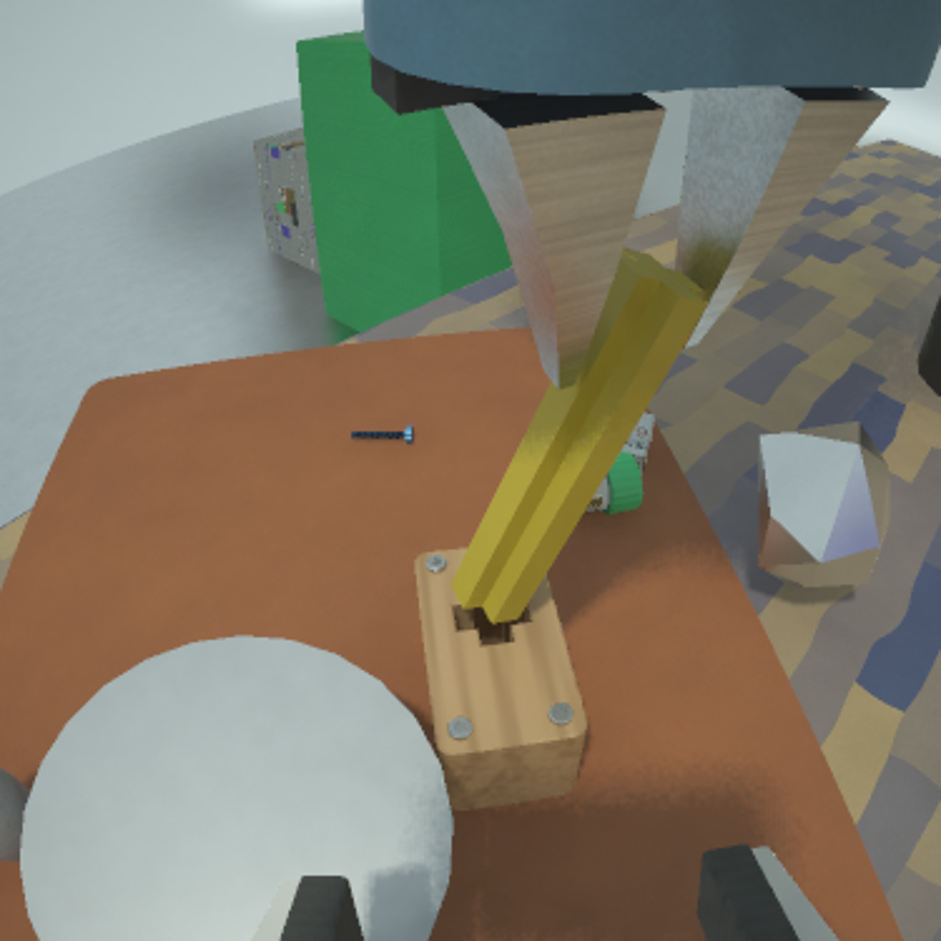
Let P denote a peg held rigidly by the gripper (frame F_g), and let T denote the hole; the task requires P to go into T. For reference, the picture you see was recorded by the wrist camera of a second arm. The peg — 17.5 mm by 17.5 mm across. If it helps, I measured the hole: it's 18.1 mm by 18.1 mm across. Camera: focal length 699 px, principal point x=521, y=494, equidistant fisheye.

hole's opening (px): x=491, y=612
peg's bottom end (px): x=488, y=592
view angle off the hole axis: 38 deg
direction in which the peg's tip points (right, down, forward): [-0.38, 0.72, 0.57]
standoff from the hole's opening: 7 mm
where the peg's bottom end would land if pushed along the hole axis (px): x=488, y=609
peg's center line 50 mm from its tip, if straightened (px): x=485, y=419

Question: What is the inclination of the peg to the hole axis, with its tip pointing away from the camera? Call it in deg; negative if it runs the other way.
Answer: -3

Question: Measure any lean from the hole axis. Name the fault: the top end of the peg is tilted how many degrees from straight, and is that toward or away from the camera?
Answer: 3 degrees away from the camera

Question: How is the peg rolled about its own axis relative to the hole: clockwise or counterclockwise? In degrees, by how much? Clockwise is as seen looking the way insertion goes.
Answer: counterclockwise, 18 deg

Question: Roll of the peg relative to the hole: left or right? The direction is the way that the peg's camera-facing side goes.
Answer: right

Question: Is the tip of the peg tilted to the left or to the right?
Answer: The tip is tilted to the left.

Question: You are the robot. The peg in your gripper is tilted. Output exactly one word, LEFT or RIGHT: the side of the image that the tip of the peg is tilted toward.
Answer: LEFT
